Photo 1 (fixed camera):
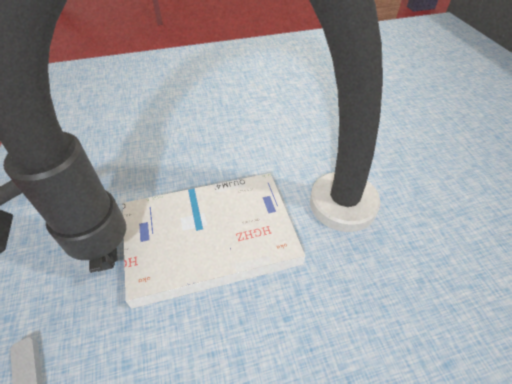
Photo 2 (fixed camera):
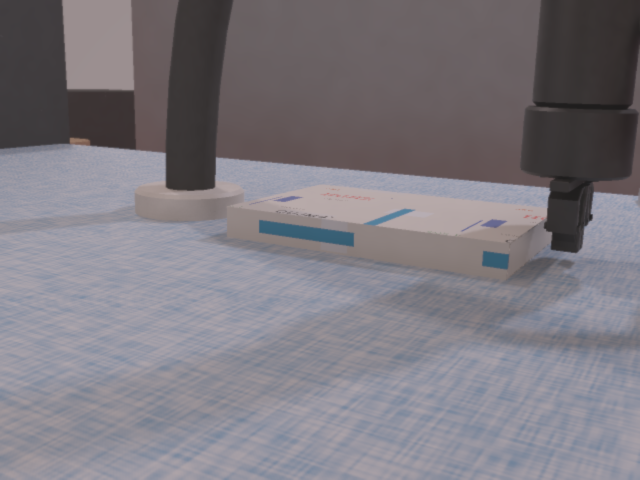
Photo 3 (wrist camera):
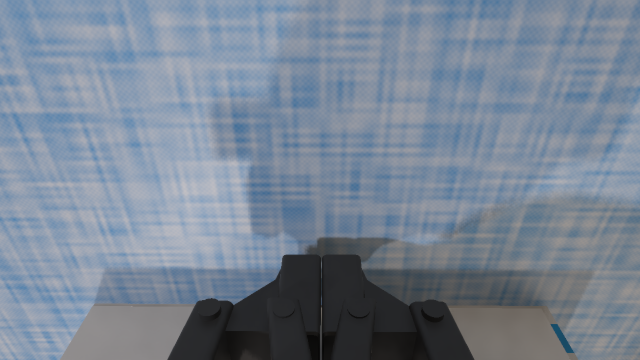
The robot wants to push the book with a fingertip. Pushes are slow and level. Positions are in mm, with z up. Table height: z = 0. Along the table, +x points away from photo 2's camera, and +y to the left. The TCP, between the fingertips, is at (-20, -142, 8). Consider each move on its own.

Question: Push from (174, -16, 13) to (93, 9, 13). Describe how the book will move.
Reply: It slides, and turns counterclockwise by about 25° (seen from above).

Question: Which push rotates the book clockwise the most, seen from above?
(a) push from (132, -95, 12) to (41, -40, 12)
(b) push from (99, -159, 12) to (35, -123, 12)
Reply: (b)

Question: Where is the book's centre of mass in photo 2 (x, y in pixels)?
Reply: (395, 222)

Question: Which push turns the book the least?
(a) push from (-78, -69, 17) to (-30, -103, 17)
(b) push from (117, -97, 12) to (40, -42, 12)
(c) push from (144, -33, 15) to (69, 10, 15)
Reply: (b)

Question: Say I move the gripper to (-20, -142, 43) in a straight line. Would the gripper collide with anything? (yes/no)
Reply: no

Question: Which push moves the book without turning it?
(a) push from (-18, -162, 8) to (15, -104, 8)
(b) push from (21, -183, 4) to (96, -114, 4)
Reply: (a)
